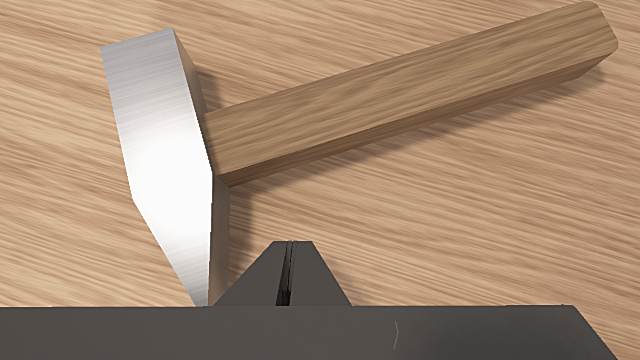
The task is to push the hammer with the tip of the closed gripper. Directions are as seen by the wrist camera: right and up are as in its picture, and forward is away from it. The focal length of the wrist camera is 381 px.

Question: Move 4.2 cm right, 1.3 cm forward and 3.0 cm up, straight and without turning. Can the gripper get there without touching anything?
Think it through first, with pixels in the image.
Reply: Path of the gripper's tip: (293, 254) to (392, 180)
Height above the table: 2.0 cm to 1.5 cm
Nothing is in the way.
Answer: Yes

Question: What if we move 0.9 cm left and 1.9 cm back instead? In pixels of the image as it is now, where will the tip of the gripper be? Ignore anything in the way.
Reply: (263, 265)

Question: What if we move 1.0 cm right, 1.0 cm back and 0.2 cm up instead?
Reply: (318, 255)
